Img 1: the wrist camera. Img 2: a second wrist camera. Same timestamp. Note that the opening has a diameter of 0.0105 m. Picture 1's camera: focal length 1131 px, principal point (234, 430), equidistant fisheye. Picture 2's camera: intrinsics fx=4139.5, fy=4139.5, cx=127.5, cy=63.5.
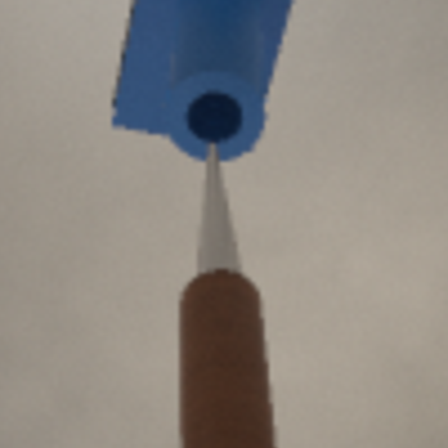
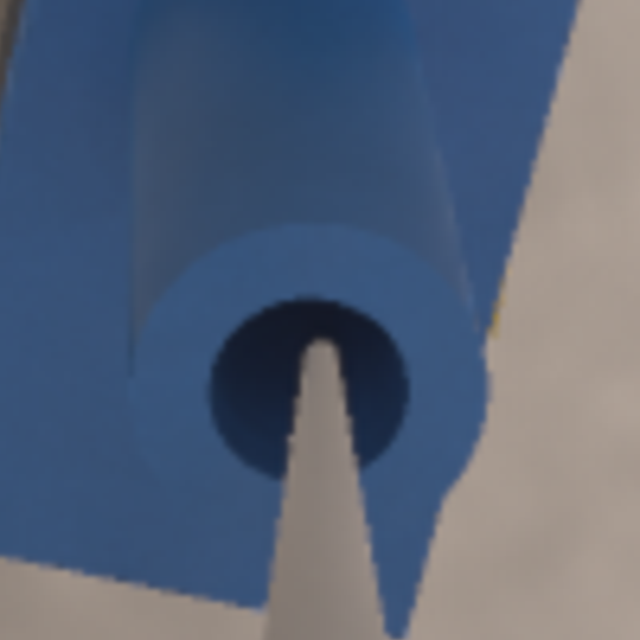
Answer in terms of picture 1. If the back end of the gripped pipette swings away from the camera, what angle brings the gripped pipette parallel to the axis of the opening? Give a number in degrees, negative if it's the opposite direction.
1
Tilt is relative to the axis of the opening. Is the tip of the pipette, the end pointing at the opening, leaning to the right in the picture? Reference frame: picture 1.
No
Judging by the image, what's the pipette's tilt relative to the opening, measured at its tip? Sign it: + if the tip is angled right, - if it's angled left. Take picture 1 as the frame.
-2°
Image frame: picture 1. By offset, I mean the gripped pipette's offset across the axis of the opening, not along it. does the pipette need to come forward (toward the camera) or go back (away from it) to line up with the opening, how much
forward, 3.9 mm
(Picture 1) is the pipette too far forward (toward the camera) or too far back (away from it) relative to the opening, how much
too far back, 3.9 mm
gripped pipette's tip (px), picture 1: (212, 147)
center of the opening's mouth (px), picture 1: (214, 117)
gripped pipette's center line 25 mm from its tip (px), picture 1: (215, 213)
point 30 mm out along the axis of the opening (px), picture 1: (211, 197)
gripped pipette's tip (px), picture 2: (320, 355)
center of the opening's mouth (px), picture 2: (308, 392)
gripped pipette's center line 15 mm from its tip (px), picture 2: (322, 480)
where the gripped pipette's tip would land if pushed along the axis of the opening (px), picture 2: (316, 323)
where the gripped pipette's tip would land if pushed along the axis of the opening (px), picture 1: (212, 136)
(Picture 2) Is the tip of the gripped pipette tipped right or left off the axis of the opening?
right
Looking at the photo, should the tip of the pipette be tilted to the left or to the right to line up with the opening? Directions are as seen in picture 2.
To the left.
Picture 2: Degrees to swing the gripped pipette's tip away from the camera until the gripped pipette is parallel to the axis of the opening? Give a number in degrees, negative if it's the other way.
1
